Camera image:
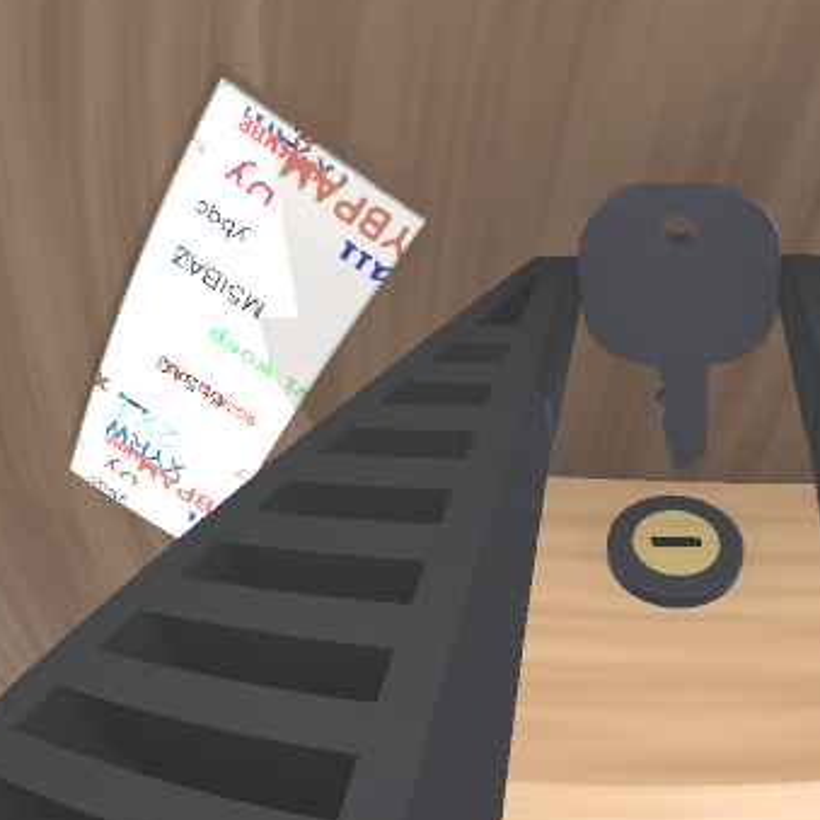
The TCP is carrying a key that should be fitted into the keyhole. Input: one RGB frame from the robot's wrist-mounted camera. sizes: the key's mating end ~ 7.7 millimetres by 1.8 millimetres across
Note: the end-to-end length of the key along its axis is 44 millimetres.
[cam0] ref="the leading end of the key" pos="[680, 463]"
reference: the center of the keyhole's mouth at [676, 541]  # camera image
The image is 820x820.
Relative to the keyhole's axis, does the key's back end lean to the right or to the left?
Left

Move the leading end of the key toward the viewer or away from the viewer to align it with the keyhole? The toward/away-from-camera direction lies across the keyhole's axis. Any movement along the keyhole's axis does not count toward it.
Toward

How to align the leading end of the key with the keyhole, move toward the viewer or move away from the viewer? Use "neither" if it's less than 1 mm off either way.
Toward

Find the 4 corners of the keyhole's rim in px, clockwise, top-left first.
[651, 536], [700, 537], [701, 547], [651, 546]

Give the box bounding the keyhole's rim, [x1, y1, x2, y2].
[651, 536, 701, 547]

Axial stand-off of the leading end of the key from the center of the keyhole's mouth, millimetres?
12.6 mm
